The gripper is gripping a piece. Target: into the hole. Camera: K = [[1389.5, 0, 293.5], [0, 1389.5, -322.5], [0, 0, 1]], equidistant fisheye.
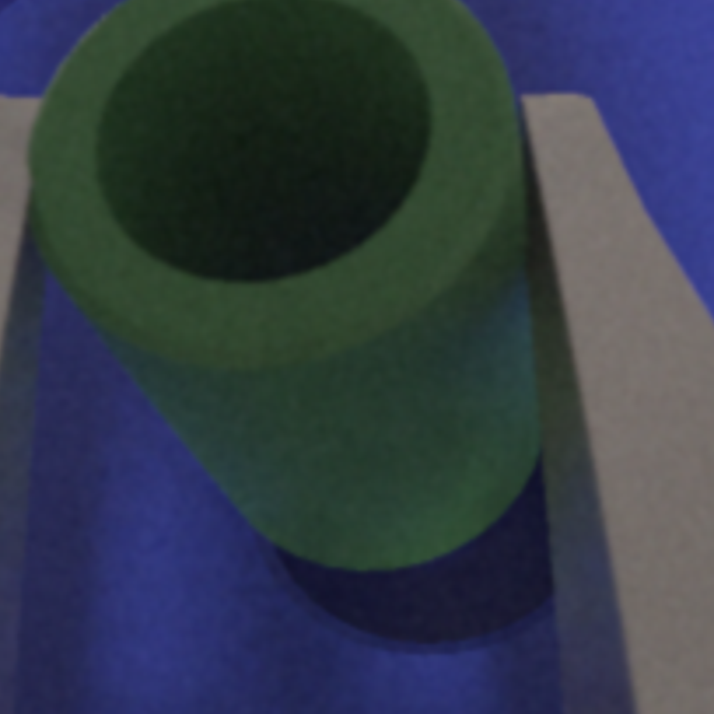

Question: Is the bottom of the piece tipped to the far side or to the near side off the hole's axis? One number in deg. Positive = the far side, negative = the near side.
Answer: 3.4
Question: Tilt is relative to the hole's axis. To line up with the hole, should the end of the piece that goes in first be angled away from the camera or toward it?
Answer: toward
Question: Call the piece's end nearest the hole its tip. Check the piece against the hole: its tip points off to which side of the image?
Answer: Right
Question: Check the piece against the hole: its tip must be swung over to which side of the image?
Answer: Left
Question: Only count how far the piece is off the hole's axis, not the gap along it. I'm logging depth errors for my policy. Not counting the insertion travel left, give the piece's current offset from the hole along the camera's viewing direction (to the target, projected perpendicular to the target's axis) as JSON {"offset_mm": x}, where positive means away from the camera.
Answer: {"offset_mm": 4.4}
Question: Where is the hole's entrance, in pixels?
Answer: (432, 483)
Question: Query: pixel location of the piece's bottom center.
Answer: (375, 410)
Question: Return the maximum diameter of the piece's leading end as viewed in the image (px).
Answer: 340 px
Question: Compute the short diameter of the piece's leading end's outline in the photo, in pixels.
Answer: 302 px
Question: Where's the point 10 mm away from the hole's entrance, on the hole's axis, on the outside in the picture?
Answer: (433, 440)
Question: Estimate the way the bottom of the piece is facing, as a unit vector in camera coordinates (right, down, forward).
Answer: [0.18, 0.76, 0.63]
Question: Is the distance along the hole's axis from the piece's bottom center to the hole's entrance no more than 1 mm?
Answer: No
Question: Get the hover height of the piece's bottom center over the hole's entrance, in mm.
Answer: 6.3 mm
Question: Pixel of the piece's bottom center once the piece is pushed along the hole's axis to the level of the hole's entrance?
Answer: (377, 438)
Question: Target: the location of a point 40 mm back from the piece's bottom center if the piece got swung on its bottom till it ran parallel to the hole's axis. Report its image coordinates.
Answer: (358, 142)
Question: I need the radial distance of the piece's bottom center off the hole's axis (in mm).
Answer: 6.3 mm
